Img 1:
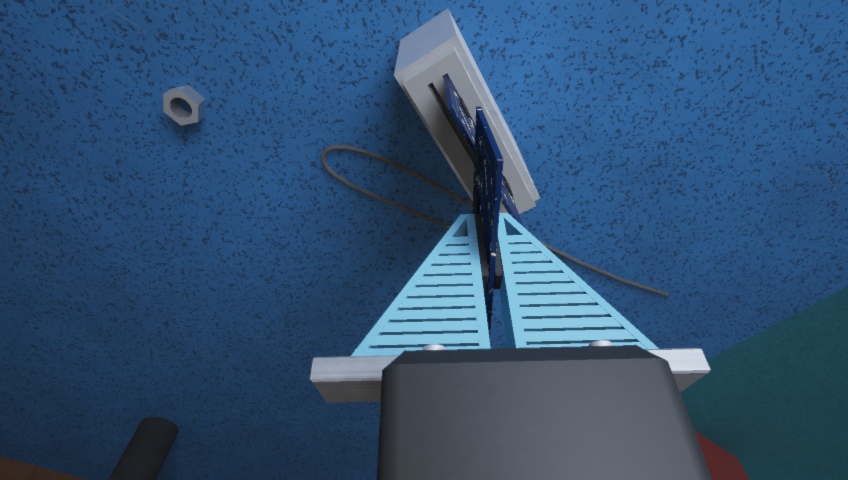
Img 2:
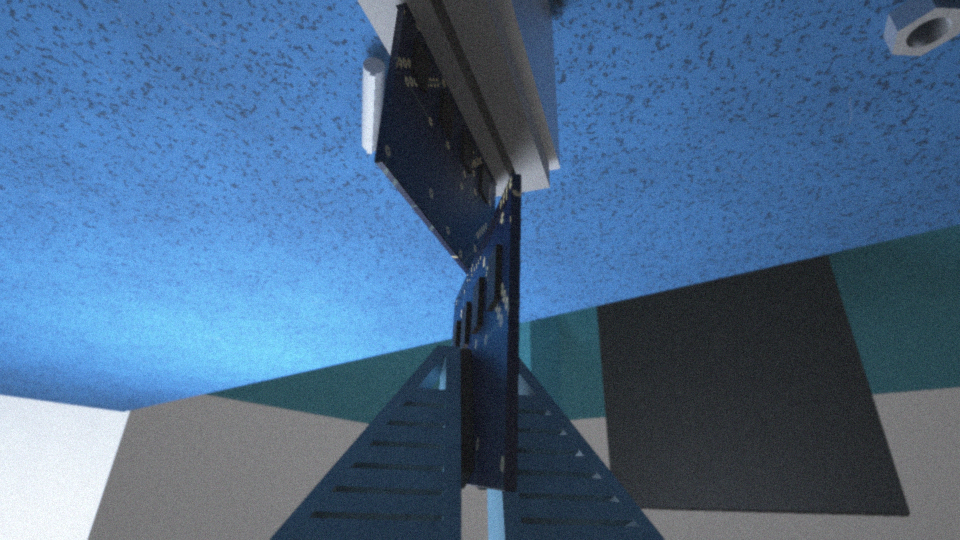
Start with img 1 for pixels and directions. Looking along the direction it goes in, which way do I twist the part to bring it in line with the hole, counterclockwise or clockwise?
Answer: Twist it 29° counterclockwise.
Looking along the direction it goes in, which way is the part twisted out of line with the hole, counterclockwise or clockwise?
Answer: It's twisted 29° clockwise out of line.
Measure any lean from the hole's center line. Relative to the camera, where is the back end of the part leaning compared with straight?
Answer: Toward the camera
